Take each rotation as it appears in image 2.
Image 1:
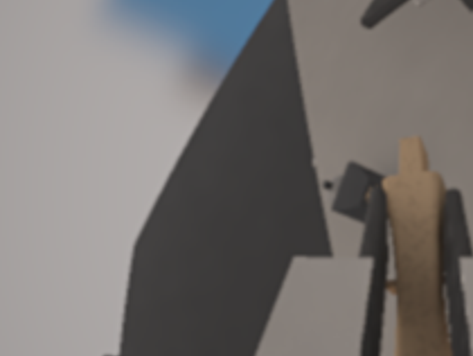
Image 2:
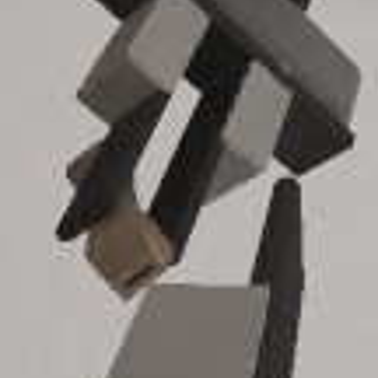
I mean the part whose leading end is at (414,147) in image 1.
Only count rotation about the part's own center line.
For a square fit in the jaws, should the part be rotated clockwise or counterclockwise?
Counterclockwise

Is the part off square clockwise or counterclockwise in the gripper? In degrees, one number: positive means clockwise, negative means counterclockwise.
12
